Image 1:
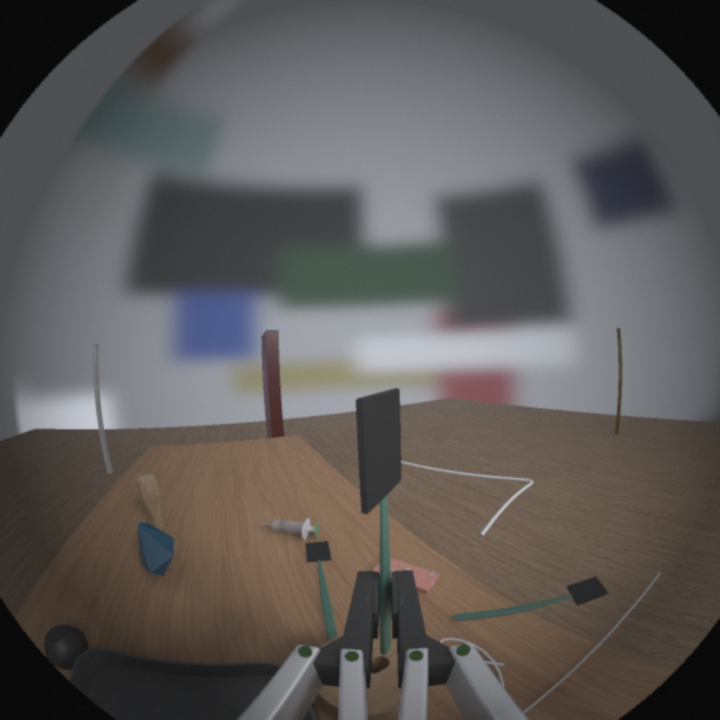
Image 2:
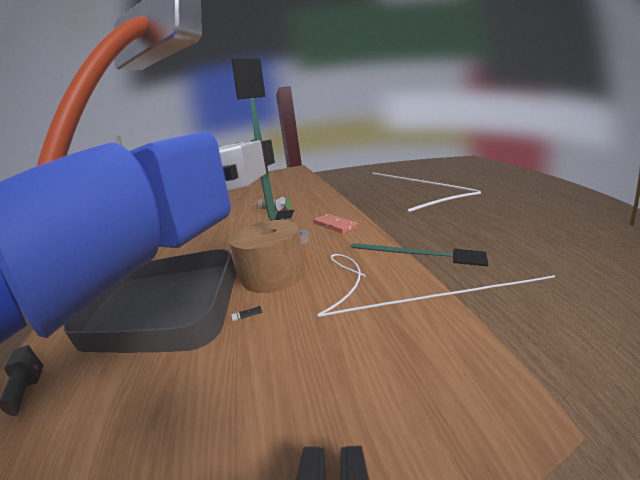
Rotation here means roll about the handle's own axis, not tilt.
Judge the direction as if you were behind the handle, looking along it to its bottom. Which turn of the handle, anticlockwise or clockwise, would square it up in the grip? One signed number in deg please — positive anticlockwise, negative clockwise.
25
